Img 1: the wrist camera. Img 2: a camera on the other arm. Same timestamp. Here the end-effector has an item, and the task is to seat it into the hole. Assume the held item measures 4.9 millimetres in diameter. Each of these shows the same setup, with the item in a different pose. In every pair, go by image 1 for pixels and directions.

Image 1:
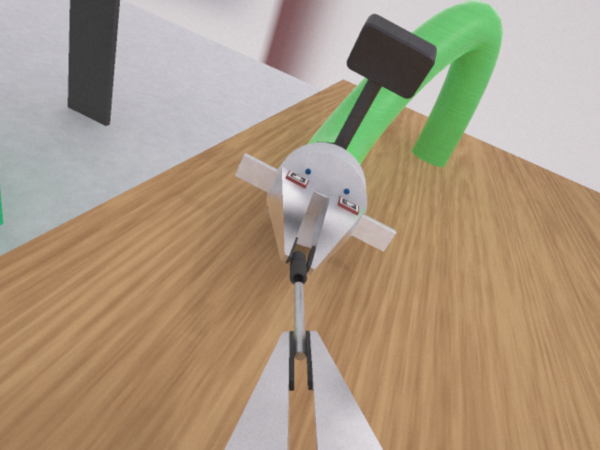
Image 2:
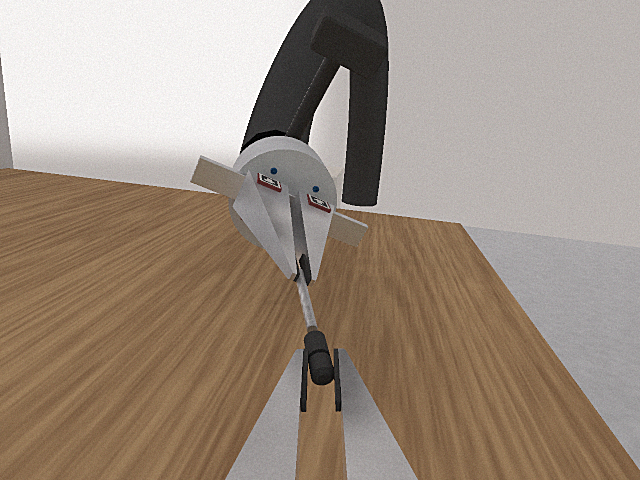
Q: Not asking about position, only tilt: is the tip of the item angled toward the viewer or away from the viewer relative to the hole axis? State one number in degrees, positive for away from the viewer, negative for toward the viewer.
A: 0

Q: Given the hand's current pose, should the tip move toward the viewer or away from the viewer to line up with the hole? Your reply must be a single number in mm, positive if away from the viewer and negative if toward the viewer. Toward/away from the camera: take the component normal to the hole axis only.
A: 0.0

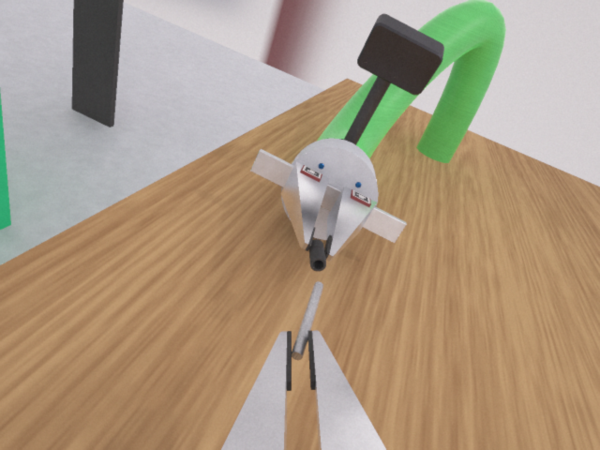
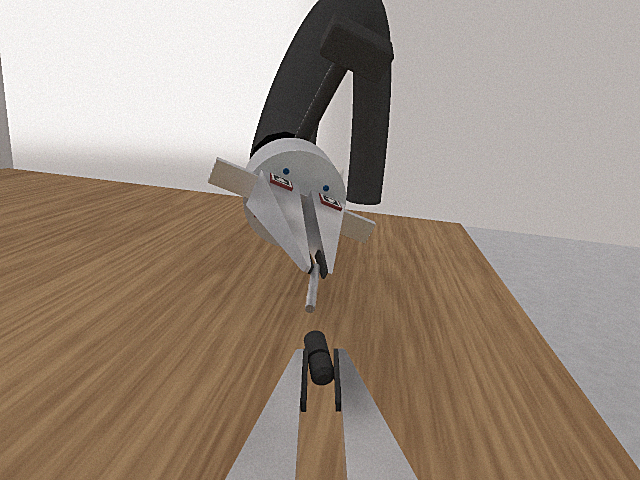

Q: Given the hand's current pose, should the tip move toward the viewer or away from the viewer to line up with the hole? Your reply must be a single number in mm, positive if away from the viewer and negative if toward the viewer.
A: 0.8

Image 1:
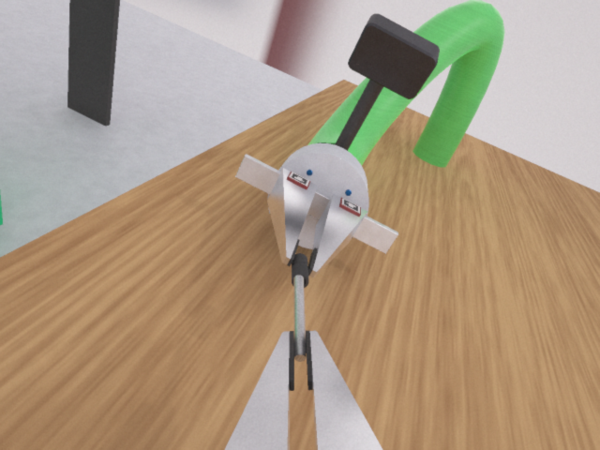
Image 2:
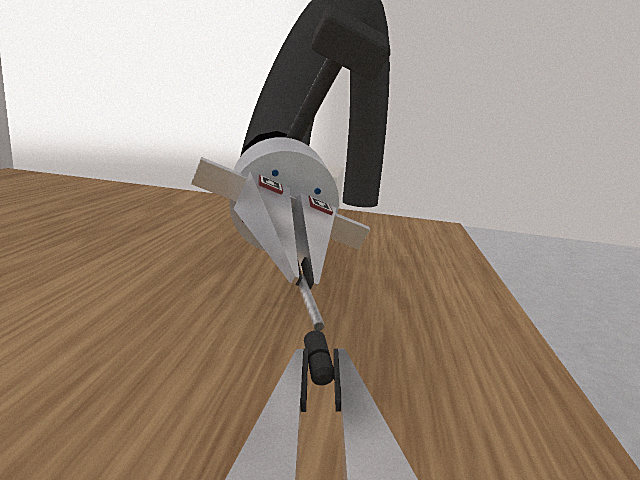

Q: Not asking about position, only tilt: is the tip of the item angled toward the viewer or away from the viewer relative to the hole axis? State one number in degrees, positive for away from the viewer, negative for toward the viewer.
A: -6

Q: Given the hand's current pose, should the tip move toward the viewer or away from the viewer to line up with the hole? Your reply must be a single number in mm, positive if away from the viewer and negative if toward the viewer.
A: 4.3
